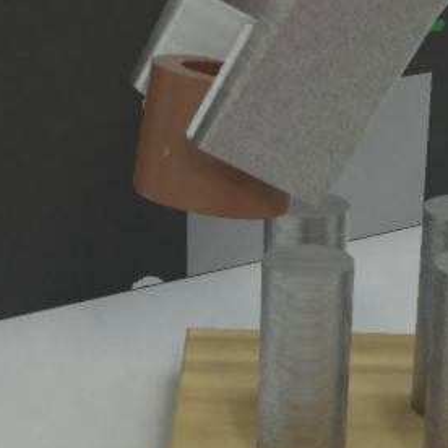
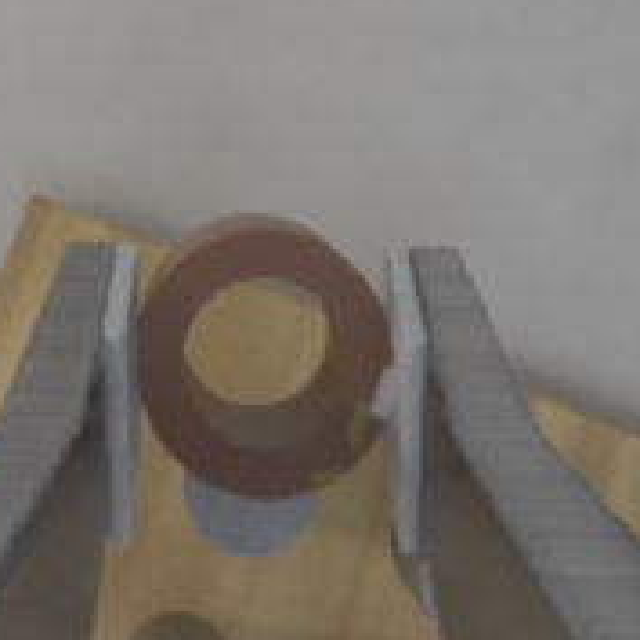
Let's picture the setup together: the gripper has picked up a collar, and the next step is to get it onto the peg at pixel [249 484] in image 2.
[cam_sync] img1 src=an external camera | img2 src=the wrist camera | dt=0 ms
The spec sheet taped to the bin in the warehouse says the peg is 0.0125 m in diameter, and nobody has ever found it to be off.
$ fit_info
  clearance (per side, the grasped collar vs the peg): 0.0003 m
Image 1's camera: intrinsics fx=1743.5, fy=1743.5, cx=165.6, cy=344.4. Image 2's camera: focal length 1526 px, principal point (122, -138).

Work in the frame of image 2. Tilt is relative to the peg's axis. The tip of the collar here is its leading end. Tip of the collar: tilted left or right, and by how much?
Left by 3°
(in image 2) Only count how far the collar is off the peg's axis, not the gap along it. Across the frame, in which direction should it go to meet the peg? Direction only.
left
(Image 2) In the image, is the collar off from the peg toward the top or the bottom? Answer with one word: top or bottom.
top
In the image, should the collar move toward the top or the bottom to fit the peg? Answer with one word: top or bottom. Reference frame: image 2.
bottom
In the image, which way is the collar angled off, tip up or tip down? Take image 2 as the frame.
Tip up
